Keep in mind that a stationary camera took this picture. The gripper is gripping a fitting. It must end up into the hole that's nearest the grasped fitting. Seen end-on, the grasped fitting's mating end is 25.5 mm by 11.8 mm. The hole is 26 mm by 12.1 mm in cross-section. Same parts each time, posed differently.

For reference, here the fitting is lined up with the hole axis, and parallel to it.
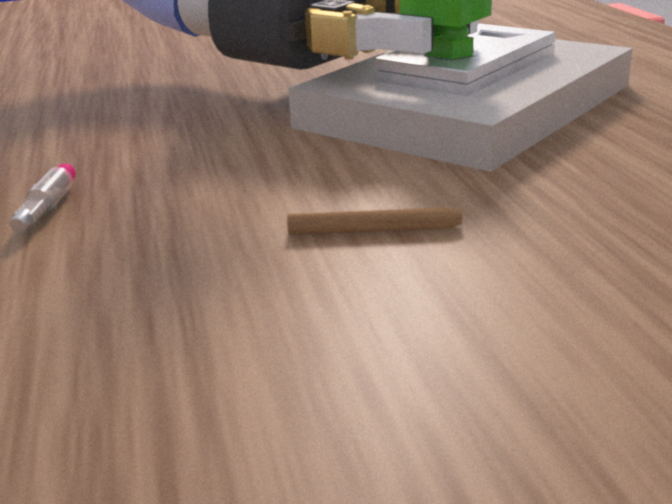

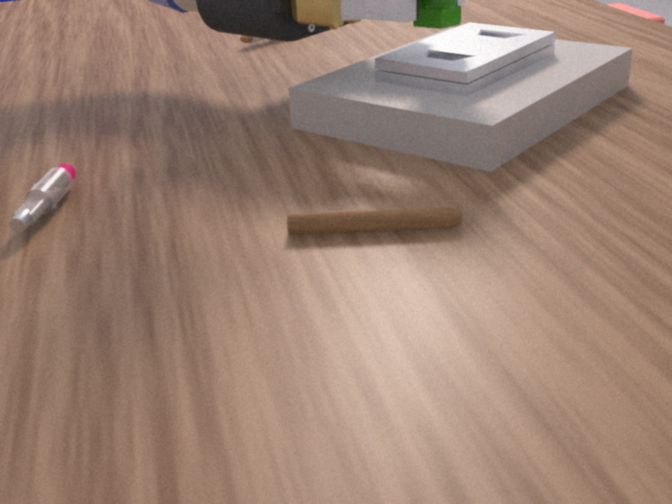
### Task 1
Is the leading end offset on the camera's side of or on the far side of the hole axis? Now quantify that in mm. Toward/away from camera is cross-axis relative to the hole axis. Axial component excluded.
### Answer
far side, 4.3 mm

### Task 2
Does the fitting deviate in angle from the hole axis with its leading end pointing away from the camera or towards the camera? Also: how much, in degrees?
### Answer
0°

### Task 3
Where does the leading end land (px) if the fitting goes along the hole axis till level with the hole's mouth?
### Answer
[432, 53]

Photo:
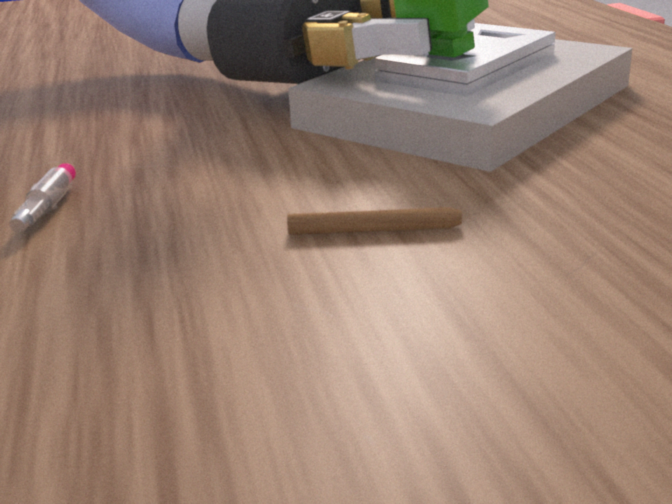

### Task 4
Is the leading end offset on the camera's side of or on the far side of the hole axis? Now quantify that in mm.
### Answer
far side, 2.5 mm

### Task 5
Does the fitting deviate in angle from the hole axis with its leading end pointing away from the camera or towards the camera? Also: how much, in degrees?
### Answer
away, 10°

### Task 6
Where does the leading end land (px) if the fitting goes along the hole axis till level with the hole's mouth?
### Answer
[447, 54]

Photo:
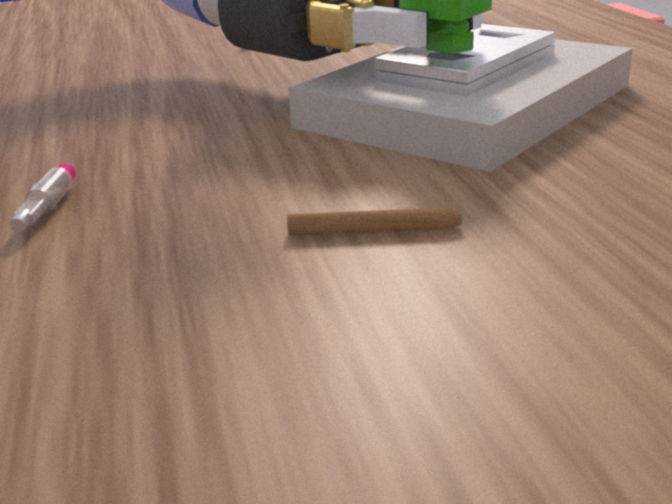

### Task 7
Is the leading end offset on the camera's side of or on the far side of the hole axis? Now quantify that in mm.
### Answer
0.0 mm

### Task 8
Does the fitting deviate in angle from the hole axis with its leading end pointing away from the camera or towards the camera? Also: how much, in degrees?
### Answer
0°

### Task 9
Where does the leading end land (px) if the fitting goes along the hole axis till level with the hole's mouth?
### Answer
[445, 55]

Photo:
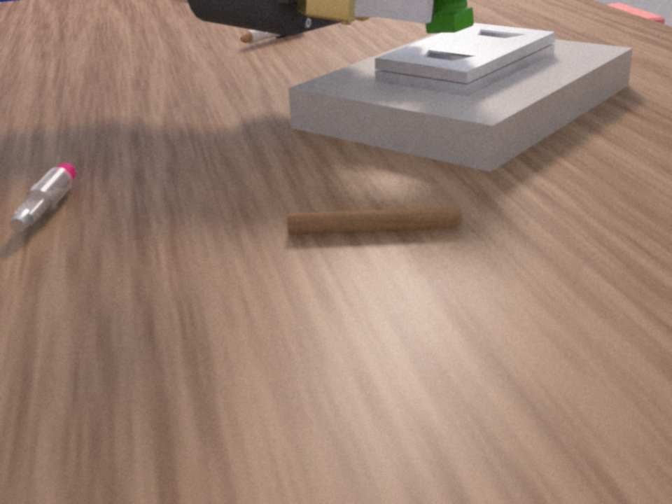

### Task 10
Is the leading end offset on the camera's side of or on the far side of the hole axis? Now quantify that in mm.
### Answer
0.0 mm

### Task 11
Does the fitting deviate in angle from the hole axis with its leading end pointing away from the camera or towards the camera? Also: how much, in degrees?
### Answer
away, 2°

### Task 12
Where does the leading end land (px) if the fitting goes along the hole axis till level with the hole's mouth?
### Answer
[445, 55]
